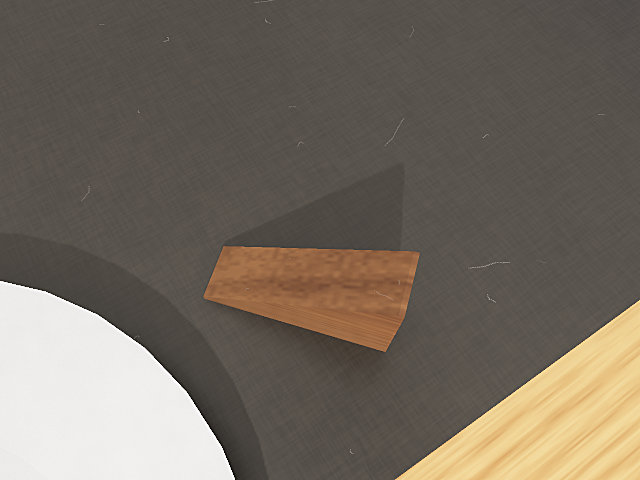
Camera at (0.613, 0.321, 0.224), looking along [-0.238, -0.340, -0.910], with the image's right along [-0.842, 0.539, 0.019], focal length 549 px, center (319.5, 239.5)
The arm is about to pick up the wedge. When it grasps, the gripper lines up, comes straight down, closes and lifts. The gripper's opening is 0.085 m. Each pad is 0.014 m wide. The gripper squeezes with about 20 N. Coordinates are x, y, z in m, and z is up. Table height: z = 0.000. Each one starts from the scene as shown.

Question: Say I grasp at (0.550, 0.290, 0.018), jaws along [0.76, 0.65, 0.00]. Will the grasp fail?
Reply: Yes.

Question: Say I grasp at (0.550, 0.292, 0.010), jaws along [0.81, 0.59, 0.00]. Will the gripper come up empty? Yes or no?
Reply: Yes
